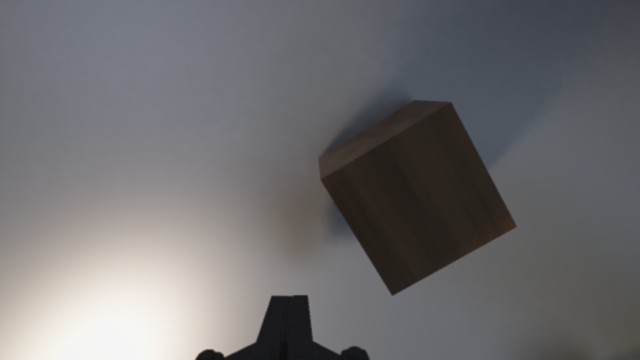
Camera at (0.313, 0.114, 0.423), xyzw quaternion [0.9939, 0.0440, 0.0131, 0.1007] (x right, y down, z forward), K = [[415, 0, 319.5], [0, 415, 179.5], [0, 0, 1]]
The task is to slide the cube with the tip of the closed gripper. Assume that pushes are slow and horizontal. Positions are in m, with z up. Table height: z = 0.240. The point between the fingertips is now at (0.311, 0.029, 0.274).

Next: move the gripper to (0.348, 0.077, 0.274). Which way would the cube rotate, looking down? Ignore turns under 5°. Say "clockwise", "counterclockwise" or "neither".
neither

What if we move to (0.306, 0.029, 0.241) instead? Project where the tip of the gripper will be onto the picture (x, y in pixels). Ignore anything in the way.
(282, 277)

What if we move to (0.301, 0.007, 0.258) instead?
(265, 340)

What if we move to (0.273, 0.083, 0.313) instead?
(158, 198)
